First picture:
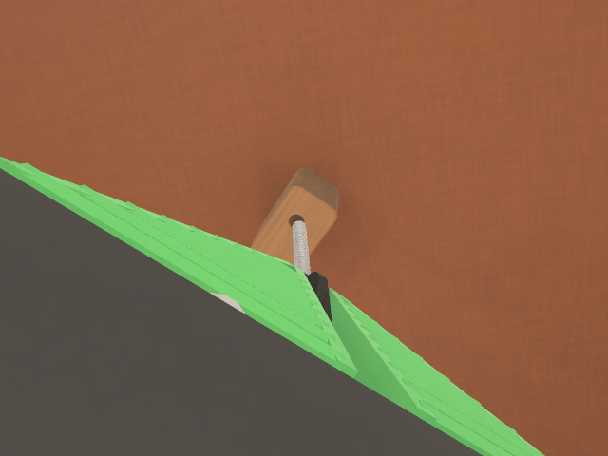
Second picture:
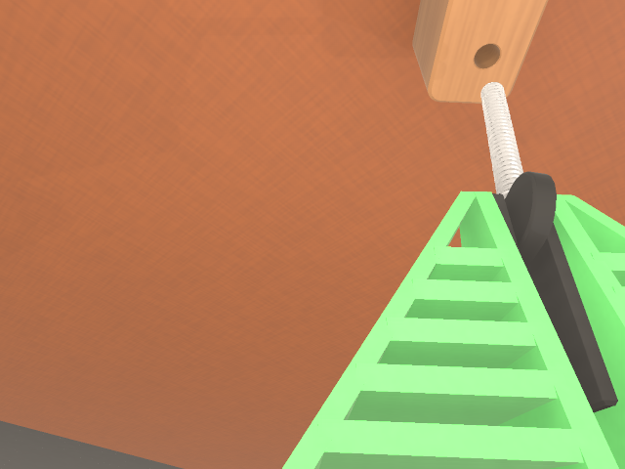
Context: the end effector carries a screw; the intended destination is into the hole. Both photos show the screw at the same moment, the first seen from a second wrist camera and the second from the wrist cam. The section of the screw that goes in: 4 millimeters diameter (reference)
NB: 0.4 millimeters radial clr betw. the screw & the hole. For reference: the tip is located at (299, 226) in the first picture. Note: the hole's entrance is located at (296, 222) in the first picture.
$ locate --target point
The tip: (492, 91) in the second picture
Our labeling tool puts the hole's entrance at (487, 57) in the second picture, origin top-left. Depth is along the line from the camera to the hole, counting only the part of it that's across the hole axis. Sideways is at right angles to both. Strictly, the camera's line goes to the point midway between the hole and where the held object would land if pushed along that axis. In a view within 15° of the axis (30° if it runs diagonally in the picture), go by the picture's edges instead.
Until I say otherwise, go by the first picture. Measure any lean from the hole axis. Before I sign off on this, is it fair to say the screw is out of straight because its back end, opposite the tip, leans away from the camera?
Yes
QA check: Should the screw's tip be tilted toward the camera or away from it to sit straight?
The tip should be tilted 2° away from the camera.
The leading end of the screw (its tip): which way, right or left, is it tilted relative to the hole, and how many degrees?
Left, 9°
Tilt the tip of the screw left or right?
Right
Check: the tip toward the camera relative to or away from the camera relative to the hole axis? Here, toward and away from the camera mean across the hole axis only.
Toward
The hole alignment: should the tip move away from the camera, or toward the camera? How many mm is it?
Away, 2 mm
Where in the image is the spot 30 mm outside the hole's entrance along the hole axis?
(281, 266)
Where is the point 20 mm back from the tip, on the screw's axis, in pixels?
(301, 263)
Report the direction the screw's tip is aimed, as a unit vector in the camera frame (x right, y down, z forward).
[-0.04, -0.45, 0.89]
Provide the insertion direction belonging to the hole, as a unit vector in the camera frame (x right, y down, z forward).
[0.10, -0.37, 0.92]
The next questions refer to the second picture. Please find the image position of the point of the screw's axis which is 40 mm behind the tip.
(523, 251)
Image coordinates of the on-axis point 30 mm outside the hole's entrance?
(541, 146)
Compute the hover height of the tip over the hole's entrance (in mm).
9 mm
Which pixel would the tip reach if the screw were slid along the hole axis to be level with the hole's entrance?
(480, 70)
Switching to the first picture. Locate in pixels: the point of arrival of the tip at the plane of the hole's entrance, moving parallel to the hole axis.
(302, 216)
